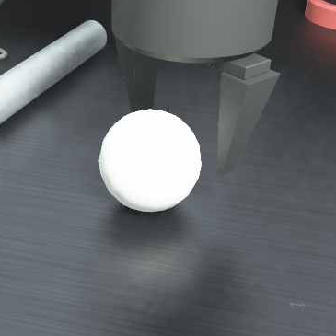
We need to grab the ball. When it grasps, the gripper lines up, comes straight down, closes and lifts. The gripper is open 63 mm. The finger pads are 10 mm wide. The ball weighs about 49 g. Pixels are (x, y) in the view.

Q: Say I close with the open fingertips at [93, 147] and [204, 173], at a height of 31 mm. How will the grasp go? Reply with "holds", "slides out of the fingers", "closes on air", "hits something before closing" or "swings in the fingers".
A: holds
